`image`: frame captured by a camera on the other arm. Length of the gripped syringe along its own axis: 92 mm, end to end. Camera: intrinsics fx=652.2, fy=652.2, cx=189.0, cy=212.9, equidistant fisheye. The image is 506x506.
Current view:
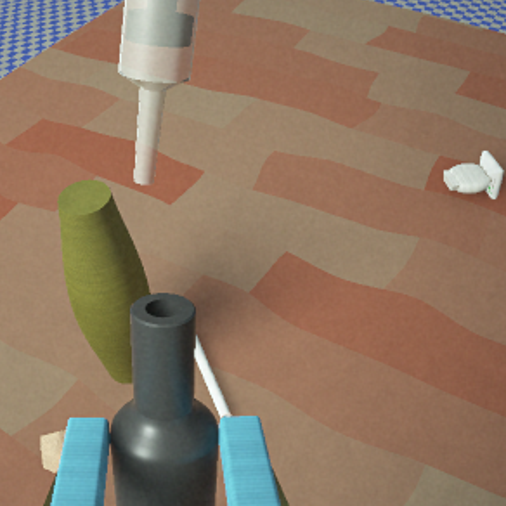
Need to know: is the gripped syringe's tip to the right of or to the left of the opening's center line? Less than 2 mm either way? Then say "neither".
left
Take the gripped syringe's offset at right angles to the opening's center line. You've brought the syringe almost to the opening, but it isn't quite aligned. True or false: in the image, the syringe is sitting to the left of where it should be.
True
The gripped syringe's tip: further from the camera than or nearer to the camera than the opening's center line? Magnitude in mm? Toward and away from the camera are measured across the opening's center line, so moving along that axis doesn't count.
33 mm further
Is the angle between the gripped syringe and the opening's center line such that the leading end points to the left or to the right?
left
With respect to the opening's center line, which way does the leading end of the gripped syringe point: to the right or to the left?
left
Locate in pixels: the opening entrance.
(162, 308)
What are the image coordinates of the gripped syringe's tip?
(143, 181)
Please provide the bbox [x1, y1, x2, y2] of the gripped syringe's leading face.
[134, 177, 153, 184]
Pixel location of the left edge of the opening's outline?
(145, 308)
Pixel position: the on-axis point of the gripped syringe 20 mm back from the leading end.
(152, 94)
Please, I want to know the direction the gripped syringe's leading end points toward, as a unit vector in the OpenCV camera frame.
[-0.11, 0.91, 0.39]
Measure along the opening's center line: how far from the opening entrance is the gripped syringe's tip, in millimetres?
13 mm
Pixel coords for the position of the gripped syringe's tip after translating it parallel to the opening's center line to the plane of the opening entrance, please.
(144, 235)
